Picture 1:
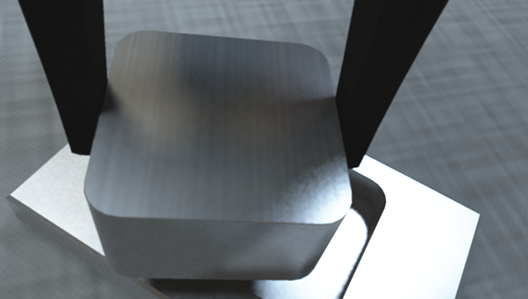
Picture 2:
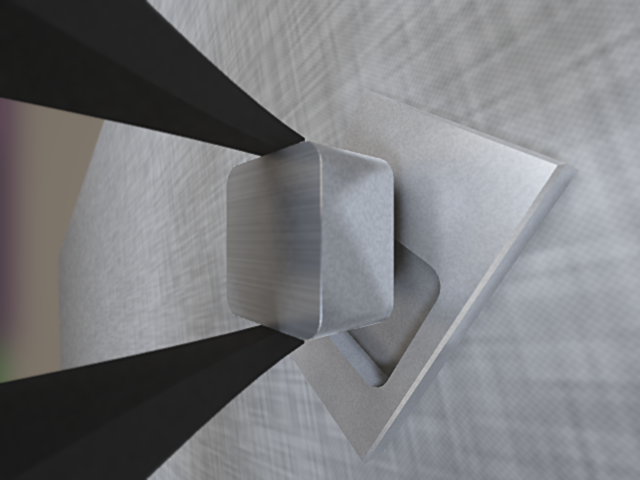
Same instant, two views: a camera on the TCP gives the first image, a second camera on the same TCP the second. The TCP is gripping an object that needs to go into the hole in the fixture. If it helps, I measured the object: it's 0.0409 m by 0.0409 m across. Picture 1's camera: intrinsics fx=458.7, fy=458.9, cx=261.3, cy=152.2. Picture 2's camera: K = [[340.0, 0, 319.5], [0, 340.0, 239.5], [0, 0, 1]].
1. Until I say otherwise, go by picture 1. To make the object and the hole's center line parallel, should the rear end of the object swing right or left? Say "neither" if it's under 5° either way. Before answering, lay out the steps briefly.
Leading end at (216, 185)
20 mm back along its center line: (223, 125)
If it were straight, that would be at (223, 125)
The difference has a component of 0.1 px right
At about 5.66 px/mm, that's 0.1 / 5.66 = 0.0 mm
Its rear end leans asin(0.0 / 20) = 0° that way
Answer: neither
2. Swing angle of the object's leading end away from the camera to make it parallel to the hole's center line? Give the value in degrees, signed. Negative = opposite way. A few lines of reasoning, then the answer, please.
If it were straight, the object would be seen about 32° from end-on
It's seen about 32° from end-on
Its rear end leans 32 - 32 = 0°
Answer: 0
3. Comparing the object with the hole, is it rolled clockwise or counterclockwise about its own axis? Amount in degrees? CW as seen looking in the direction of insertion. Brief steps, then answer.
Across its leading end, its midline runs from (117, 181) to (311, 190)
Matched to the hole, that would run from (138, 141) to (301, 234)
So it's rolled about 32° counterclockwise
Answer: 32° counterclockwise
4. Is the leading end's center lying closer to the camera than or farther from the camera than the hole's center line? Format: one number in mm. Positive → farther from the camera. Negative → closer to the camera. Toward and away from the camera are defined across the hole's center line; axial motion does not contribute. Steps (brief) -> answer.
Picture 1: leading end at (216, 185), hole at (283, 210)
Picture 2: leading end at (334, 240), hole at (360, 293)
Let g be the gap along the axis, d the offset away from picture 1's camera, and s the offset to the right in picture 1
s ≈ -15.6 mm
In picture 1 it looks 0.0 mm out along the axis: 0.52 g + 0.85 d + 0.12 s = 0.0
In picture 2 it looks 4.6 mm out along the axis: 0.68 g - 0.66 d + 0.31 s = 4.6
Solving: g = 10.0 mm, d = -3.9 mm
Answer: -3.9
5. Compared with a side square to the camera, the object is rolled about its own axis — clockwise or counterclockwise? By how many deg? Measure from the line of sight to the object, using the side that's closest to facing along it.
4° counterclockwise
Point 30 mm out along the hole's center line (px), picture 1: (311, 129)
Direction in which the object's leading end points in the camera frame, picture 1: [-0.14, 0.59, 0.80]
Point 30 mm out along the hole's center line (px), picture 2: (276, 306)
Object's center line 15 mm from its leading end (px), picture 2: (291, 240)
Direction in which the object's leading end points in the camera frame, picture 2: [0.75, 0.00, 0.66]
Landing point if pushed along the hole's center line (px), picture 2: (358, 240)
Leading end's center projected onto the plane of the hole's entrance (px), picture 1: (214, 209)
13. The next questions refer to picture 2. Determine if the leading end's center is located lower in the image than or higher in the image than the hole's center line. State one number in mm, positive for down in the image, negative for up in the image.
-16.0
